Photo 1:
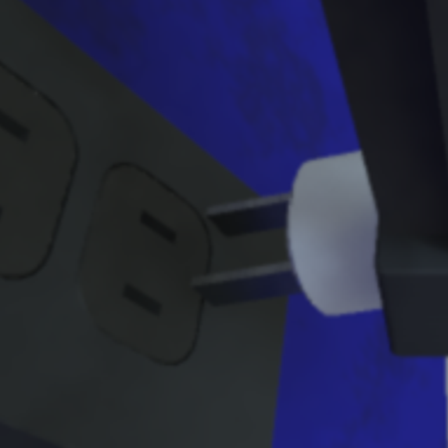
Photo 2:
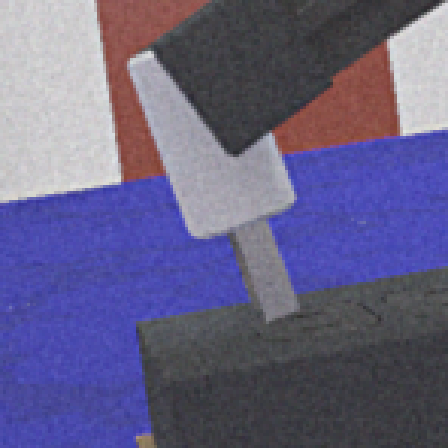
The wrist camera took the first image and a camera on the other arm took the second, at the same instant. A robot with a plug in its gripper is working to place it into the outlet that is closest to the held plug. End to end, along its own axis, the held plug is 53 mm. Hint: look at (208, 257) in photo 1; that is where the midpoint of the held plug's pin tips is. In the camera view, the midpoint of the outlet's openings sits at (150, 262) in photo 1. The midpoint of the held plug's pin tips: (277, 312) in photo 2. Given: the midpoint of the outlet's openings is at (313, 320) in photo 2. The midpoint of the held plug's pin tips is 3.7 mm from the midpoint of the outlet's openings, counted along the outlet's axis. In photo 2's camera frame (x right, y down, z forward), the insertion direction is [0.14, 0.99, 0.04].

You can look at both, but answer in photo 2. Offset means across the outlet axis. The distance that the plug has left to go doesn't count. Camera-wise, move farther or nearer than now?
Farther
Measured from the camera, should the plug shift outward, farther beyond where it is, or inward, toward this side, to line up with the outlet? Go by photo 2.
Outward
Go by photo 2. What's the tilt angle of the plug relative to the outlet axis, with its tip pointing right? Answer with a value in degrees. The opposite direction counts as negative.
+12
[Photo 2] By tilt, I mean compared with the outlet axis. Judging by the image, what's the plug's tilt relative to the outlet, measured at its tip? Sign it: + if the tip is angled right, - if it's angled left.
12°
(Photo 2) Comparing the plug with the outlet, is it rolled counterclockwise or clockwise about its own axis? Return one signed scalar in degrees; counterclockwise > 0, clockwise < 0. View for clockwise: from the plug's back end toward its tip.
0
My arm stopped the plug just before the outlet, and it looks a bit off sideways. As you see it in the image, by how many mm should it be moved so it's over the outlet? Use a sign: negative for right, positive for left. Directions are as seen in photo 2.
-6.5 mm
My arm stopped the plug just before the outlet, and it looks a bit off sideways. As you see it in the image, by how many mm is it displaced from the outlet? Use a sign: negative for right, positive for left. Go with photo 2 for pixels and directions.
+6.5 mm
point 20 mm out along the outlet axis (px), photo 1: (258, 222)
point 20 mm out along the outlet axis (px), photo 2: (298, 216)
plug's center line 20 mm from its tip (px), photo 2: (240, 211)
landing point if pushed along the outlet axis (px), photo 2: (280, 331)
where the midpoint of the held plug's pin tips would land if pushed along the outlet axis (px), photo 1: (190, 263)
